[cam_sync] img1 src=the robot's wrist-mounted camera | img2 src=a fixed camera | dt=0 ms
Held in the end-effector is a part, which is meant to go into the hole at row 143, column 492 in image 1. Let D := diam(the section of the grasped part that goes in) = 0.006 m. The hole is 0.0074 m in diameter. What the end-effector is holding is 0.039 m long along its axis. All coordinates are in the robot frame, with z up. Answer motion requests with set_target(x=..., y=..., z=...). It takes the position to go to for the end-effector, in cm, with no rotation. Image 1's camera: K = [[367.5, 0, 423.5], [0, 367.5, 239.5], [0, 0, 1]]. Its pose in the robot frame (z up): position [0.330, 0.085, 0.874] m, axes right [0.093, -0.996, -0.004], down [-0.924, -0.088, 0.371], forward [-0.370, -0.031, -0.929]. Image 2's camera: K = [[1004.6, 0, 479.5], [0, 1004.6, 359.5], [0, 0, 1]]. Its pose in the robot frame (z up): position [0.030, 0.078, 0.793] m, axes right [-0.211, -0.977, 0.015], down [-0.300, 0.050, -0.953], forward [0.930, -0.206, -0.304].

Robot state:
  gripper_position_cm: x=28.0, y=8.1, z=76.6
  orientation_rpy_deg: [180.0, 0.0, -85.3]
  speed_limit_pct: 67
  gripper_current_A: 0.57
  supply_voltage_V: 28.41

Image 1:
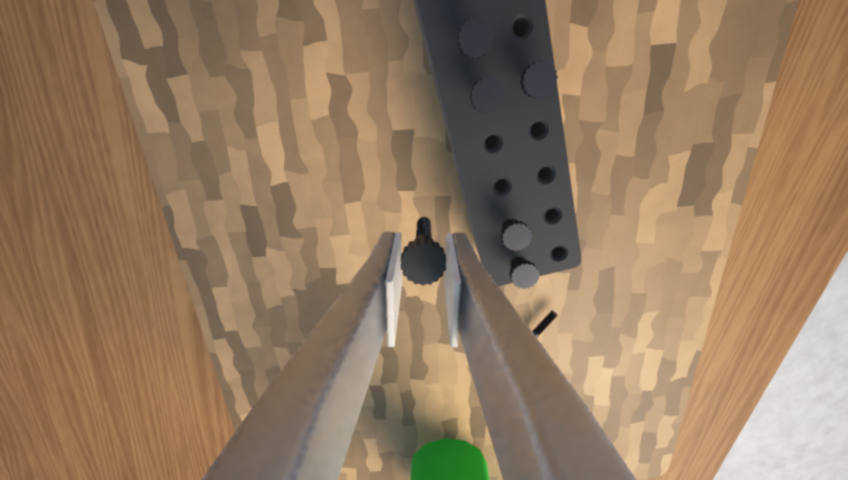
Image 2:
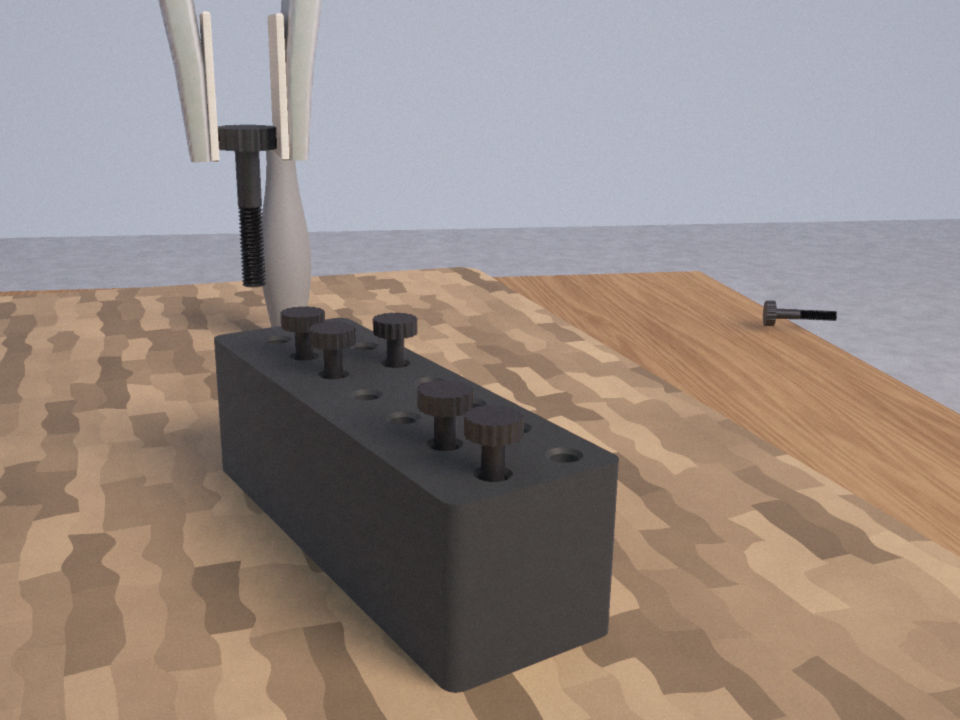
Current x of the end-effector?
28.0 cm
